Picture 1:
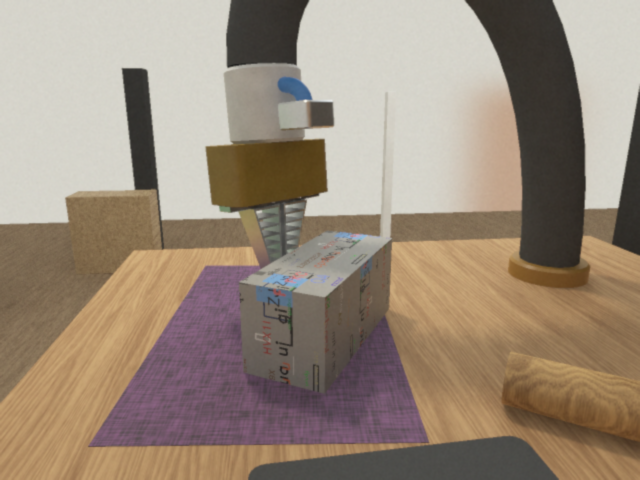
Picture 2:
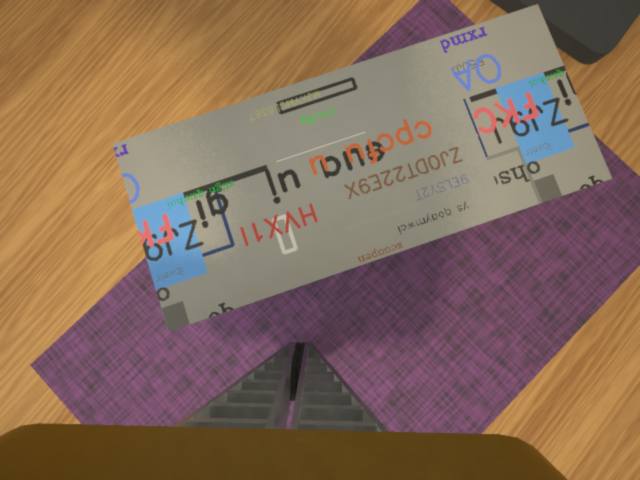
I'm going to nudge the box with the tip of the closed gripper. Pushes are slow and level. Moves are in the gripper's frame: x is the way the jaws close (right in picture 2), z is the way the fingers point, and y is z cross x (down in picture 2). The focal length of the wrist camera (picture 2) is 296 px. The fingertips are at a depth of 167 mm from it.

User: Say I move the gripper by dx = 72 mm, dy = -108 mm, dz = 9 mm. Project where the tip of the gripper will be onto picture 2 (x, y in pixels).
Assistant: (427, 171)

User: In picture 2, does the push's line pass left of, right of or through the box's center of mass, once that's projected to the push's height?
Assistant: Right of it

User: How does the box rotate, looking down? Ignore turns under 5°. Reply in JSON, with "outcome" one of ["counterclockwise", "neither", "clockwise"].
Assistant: {"outcome": "counterclockwise"}

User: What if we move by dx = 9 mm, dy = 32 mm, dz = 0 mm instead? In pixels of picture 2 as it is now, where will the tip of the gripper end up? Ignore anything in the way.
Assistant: (314, 414)

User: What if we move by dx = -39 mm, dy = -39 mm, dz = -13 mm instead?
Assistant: (225, 290)
